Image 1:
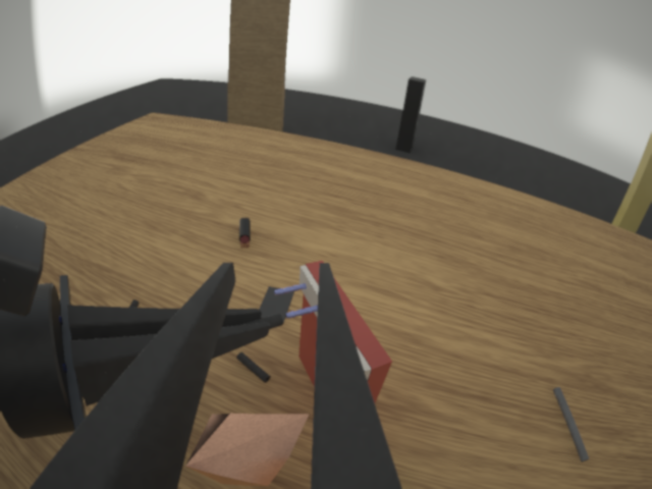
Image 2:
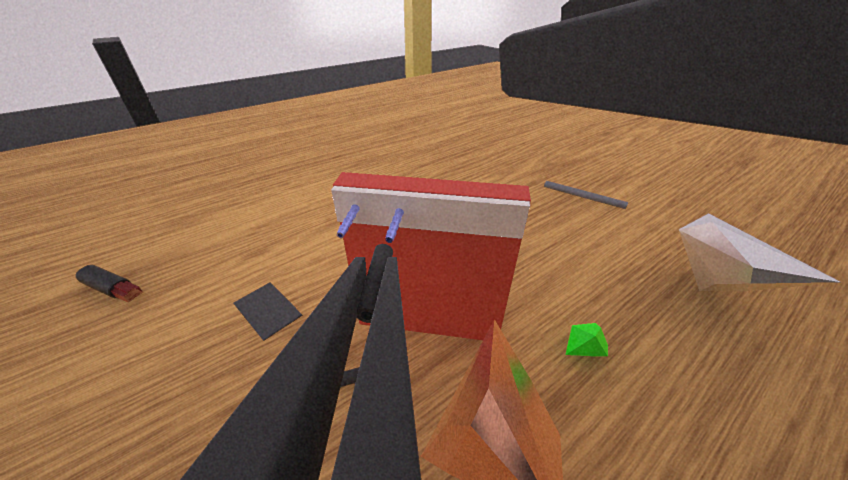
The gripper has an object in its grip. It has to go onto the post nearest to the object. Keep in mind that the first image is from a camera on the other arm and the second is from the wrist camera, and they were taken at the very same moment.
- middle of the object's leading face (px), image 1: (281, 319)
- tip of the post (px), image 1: (286, 316)
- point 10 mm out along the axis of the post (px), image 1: (272, 319)
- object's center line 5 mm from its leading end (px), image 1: (274, 321)
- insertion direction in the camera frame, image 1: [0.90, -0.18, 0.39]
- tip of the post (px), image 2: (388, 240)
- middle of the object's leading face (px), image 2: (384, 250)
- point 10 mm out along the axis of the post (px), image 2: (383, 254)
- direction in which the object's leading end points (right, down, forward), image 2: [0.08, -0.62, 0.78]
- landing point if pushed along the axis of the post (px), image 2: (385, 246)
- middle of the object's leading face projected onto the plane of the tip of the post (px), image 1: (285, 318)

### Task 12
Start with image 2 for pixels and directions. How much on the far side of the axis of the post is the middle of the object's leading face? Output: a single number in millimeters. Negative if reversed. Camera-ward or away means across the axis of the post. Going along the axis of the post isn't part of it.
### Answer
4.2

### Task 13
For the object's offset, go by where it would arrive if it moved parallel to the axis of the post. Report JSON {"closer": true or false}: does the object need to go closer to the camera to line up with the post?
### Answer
{"closer": true}

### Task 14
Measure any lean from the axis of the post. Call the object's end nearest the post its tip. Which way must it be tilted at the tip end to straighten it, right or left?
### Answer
right

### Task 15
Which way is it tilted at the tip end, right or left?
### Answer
left
